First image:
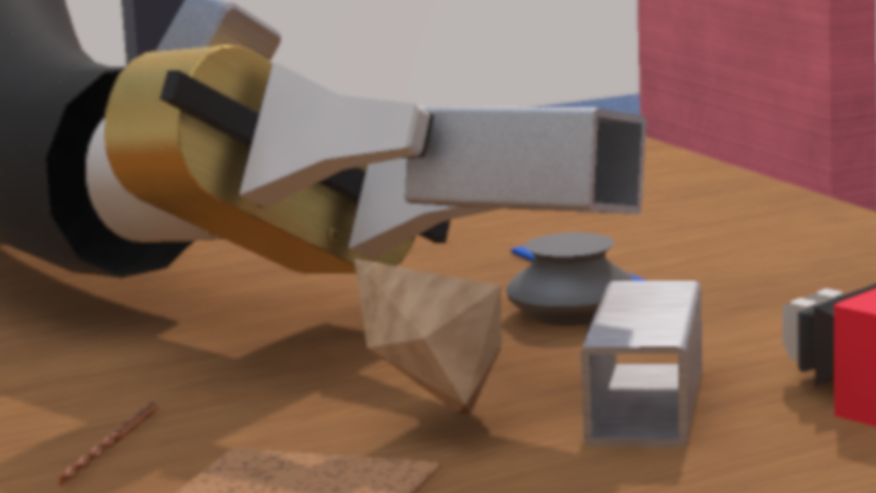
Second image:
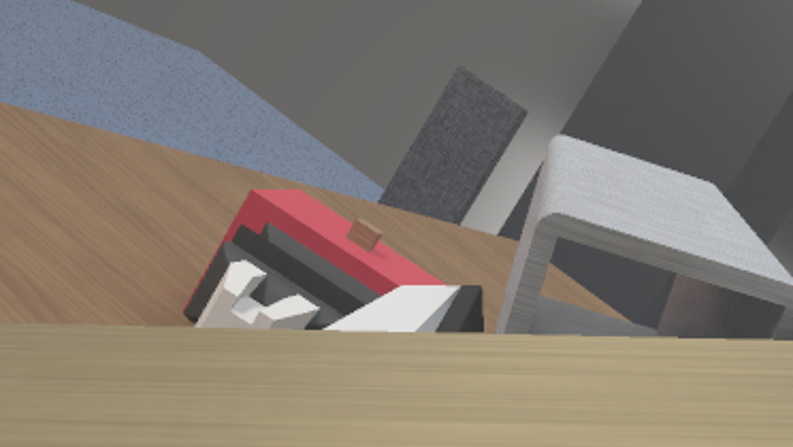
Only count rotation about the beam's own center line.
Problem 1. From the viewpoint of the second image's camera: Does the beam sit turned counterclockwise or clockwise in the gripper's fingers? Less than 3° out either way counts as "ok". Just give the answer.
Clockwise
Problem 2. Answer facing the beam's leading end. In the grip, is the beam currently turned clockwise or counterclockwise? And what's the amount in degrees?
17.0° counterclockwise
